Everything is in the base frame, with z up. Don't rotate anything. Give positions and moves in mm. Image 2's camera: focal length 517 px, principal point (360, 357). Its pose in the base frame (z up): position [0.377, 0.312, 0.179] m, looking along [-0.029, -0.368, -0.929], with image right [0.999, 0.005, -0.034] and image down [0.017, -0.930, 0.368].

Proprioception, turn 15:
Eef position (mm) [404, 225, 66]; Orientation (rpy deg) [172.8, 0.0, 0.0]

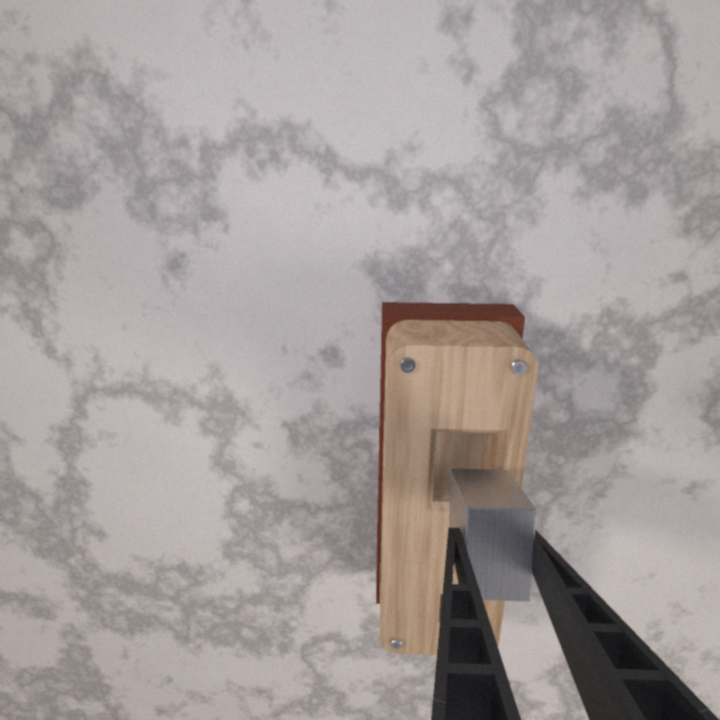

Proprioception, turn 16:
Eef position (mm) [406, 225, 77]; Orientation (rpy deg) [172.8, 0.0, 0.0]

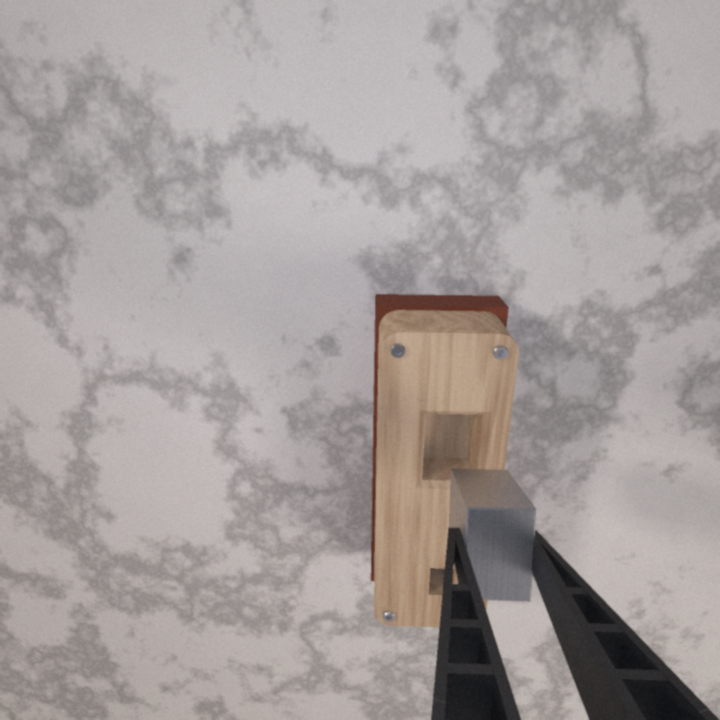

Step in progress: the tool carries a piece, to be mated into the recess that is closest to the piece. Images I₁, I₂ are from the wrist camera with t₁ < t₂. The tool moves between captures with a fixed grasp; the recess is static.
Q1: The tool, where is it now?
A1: [406, 225, 77]
